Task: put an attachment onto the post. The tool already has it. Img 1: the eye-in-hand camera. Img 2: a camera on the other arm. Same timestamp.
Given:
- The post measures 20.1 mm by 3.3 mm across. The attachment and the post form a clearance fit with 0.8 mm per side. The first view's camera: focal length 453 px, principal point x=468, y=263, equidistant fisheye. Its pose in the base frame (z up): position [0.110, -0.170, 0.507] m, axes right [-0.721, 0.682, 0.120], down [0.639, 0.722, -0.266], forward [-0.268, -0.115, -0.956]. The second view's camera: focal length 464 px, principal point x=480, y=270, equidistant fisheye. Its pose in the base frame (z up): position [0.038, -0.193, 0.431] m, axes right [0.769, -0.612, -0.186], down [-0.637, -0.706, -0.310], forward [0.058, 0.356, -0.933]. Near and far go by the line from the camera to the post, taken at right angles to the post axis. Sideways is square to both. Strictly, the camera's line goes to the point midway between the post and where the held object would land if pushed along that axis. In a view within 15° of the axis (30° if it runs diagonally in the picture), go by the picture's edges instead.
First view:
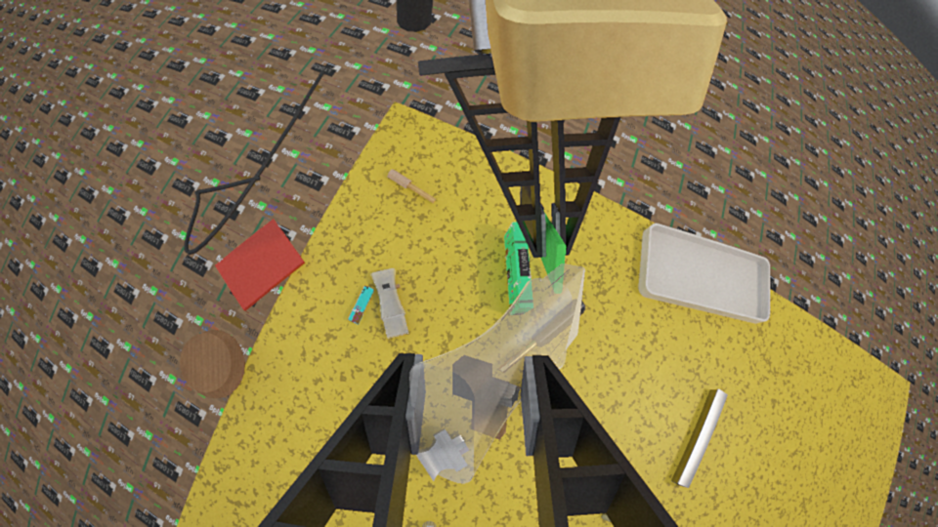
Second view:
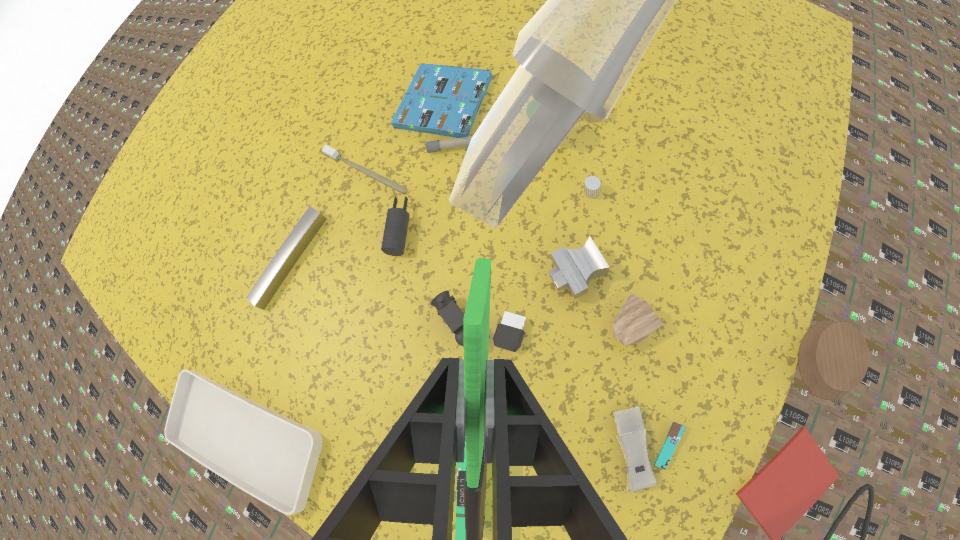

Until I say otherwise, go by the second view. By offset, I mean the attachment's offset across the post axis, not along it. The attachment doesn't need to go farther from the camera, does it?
No, it doesn't.
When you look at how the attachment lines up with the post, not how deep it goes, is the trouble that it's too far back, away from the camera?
Yes
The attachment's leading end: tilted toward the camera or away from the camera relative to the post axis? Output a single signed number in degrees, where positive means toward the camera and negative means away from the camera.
-5
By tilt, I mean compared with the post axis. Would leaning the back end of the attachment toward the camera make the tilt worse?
Yes
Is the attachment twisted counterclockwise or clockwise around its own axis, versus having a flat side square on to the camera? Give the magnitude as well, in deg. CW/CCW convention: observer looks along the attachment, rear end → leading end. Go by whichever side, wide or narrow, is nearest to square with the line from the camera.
counterclockwise, 9°
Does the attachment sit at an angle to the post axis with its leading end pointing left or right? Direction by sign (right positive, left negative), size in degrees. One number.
-30
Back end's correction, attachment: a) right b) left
b
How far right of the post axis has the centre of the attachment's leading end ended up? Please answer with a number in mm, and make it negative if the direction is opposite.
0.3
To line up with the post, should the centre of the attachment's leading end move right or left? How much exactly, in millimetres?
left, 0.3 mm
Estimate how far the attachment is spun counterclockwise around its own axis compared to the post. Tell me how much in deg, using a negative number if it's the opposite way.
0
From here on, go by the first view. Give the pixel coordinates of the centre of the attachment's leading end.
x=569, y=299
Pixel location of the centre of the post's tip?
x=559, y=269
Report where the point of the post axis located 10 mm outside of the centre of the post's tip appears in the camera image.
x=564, y=279
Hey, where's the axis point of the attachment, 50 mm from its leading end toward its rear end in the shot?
x=503, y=368
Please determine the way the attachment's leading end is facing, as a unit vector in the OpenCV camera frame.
[0.51, -0.27, 0.81]
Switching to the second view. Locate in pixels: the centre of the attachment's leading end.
x=481, y=178
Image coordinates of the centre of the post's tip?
x=478, y=288
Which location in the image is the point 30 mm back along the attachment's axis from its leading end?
x=585, y=31
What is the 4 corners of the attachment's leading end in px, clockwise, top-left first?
x=470, y=139, x=507, y=160, x=495, y=230, x=447, y=203
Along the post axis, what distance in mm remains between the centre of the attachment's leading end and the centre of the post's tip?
21.7 mm
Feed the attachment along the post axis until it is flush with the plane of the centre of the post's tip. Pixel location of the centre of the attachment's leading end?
x=480, y=279
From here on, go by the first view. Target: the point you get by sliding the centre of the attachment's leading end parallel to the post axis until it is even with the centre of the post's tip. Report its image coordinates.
x=559, y=276
